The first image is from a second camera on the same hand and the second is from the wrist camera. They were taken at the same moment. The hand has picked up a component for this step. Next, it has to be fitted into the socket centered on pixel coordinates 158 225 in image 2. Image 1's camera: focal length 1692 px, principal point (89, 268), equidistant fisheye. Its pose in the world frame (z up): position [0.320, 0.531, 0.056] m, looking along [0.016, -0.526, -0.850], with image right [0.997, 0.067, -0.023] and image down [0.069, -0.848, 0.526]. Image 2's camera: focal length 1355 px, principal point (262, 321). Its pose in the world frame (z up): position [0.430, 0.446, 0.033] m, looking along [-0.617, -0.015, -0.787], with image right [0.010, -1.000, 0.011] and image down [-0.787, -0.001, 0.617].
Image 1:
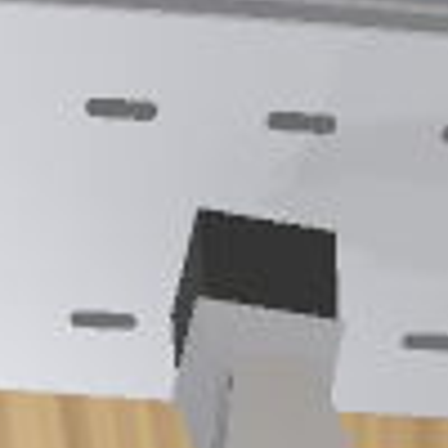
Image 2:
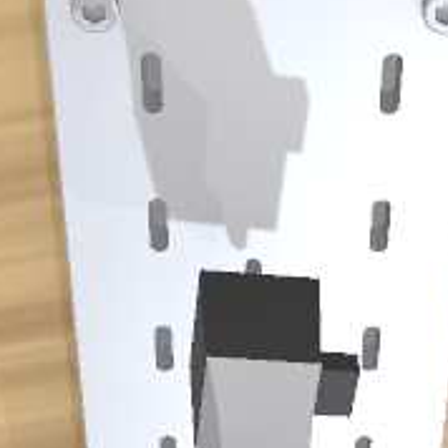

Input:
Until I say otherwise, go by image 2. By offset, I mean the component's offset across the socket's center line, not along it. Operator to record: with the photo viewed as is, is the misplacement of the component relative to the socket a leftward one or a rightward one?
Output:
Rightward
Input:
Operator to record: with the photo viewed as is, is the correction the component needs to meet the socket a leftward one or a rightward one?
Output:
Leftward
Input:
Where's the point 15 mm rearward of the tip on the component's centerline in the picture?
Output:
(254, 365)
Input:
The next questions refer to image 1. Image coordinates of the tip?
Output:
(249, 231)
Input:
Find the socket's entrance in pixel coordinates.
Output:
(301, 122)
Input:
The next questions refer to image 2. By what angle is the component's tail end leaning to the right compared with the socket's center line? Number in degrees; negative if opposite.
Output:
1
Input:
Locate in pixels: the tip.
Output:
(250, 279)
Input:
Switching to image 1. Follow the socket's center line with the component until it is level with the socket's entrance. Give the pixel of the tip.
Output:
(246, 210)
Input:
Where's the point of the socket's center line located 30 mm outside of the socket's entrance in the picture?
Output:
(331, 280)
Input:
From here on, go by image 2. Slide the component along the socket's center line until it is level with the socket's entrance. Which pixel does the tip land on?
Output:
(250, 257)
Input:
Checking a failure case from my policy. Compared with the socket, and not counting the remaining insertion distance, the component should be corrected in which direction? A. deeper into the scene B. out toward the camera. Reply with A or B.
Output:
B
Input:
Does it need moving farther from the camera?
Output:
No.
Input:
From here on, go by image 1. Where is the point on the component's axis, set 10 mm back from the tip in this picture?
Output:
(252, 285)
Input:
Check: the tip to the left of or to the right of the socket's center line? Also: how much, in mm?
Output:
6.9 mm left
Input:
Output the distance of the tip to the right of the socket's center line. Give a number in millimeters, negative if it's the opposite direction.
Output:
-6.9
